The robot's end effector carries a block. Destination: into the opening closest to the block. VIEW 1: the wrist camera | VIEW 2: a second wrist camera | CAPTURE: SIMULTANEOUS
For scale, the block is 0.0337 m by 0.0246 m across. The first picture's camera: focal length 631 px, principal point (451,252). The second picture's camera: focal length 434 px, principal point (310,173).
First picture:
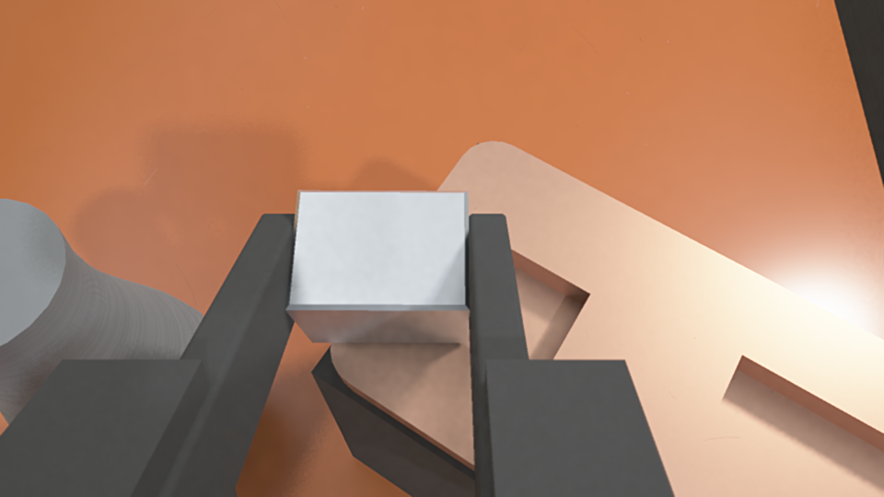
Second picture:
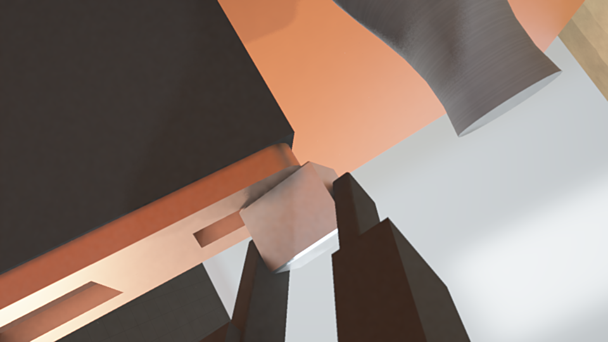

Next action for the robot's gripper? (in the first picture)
Swing the block's tail end 2.1 degrees farther from the camera, pivoting on its leading end. Turn it 32.2 degrees clockwise, as seen from its tail end. Move the block 24.0 mm right and 2.3 mm closer to the camera. Then push it straight in.
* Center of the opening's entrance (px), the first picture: (496,300)
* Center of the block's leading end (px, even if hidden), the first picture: (391,290)
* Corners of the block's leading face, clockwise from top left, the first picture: (325,244), (460,244), (461,340), (317,339)
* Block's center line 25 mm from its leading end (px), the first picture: (380,249)
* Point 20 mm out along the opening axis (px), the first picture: (503,266)
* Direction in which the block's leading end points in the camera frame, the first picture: [-0.01, 0.37, 0.93]
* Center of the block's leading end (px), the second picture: (287,188)
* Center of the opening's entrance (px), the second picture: (238,220)
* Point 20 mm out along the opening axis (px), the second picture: (262,264)
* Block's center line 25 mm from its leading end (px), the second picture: (319,244)
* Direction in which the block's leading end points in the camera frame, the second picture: [-0.49, -0.82, 0.30]
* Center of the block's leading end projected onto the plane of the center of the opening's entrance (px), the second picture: (286,187)
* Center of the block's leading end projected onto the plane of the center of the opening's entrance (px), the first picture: (391,291)
